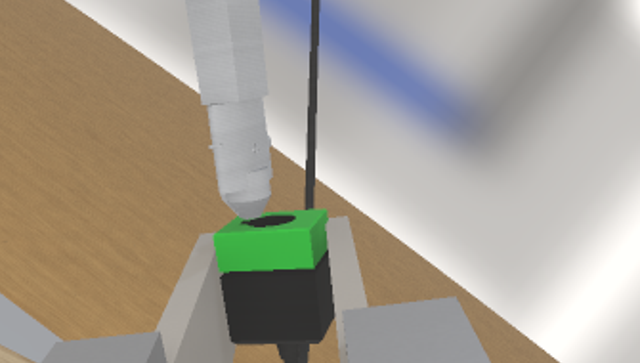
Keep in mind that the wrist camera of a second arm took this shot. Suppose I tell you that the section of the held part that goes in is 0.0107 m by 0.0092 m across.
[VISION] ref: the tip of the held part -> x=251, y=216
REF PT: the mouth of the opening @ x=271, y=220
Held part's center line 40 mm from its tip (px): x=225, y=21
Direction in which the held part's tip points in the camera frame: [0.12, 0.95, 0.29]
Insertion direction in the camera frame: [0.12, 0.95, 0.29]
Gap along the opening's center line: 0.8 mm
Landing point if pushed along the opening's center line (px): x=252, y=220
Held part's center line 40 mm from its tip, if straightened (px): x=225, y=21

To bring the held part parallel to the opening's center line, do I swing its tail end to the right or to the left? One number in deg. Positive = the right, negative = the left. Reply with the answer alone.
0

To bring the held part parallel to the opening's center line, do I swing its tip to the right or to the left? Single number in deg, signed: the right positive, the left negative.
0

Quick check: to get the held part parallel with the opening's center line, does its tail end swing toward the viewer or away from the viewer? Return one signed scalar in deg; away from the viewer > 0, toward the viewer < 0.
0

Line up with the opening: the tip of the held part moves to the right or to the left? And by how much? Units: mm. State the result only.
Right, 3.9 mm

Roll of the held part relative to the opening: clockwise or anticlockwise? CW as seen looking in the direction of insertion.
Clockwise
